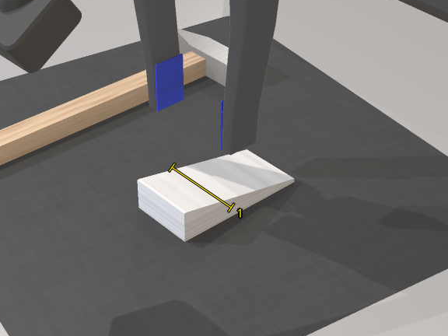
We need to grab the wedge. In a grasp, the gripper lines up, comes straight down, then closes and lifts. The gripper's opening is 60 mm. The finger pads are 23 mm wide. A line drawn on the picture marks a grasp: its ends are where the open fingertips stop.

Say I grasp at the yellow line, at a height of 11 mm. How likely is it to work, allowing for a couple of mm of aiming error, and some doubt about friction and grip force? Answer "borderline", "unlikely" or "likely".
likely
